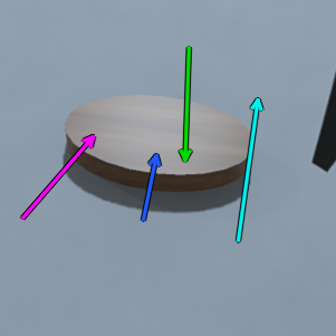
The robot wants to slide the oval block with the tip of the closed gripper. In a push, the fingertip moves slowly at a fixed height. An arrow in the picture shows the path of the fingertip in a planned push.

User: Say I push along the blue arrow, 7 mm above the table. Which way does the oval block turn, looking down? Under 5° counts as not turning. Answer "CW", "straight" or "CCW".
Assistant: straight
